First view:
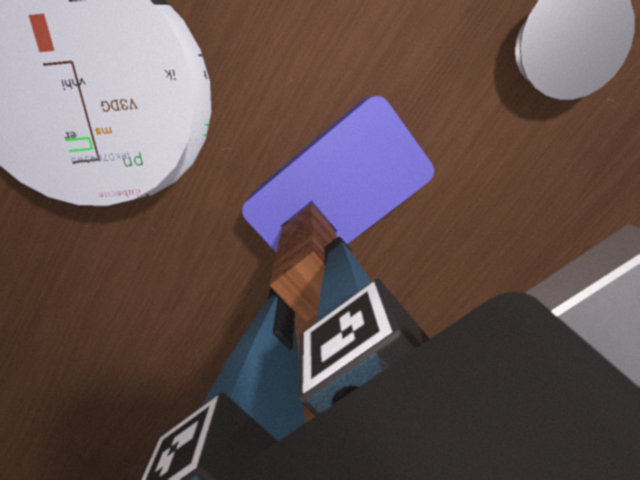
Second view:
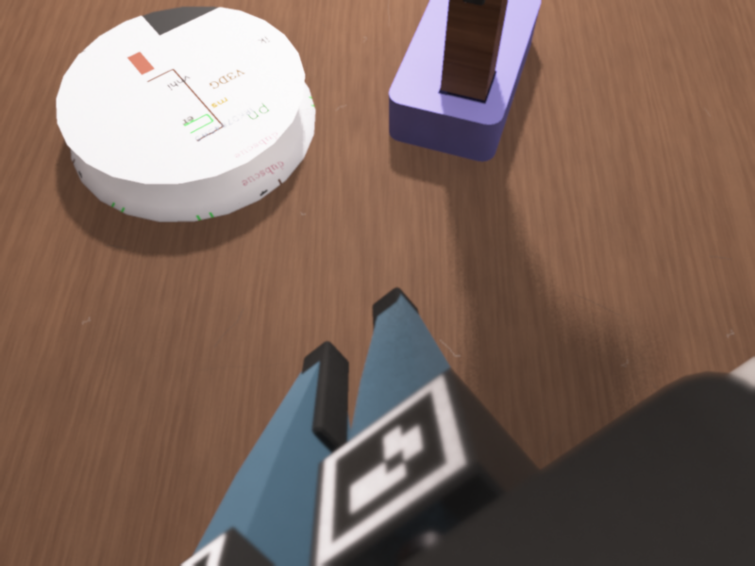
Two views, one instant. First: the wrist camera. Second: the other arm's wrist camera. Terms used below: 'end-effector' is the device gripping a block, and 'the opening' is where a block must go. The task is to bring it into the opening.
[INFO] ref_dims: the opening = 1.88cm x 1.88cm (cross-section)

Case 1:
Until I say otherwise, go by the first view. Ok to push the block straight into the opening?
Yes. It's lined up and straight, so push it straight in.

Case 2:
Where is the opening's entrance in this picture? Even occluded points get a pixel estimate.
(308, 228)

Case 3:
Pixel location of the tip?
(308, 229)

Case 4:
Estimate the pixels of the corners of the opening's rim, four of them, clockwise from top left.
(280, 226), (311, 200), (337, 231), (306, 255)

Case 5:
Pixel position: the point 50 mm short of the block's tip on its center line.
(309, 274)

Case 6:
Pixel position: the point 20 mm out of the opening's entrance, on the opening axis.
(309, 243)

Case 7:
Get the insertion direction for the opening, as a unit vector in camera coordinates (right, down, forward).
[-0.03, -0.33, 0.94]

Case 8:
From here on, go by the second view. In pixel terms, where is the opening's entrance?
(467, 82)

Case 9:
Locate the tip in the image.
(468, 80)

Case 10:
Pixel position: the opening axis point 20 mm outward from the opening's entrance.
(473, 40)

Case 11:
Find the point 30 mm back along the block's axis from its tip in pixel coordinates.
(477, 14)

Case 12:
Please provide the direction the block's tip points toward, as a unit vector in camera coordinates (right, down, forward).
[0.01, 0.50, 0.86]

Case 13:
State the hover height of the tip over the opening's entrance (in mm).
1.0 mm

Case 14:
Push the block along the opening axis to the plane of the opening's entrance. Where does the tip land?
(467, 82)

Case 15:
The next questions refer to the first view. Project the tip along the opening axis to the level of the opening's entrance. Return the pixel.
(308, 228)

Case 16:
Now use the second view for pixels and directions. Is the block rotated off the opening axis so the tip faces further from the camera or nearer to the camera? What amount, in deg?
0°
